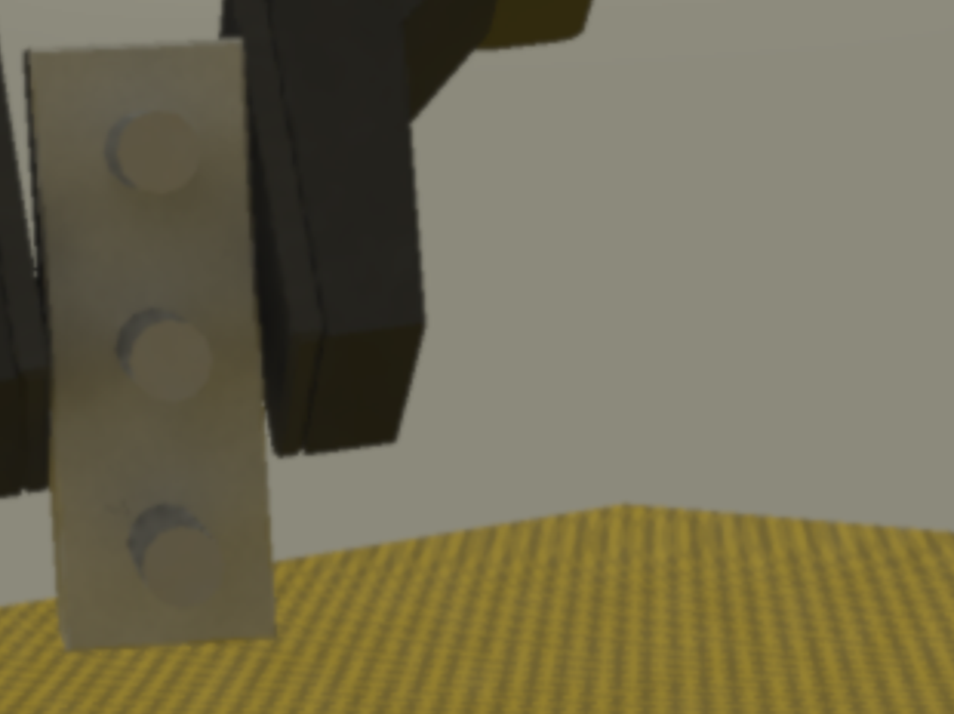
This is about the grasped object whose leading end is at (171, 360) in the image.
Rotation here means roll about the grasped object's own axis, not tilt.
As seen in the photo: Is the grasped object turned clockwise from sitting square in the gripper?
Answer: Yes

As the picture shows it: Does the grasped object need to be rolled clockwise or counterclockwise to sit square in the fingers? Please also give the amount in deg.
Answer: Counterclockwise, 4°
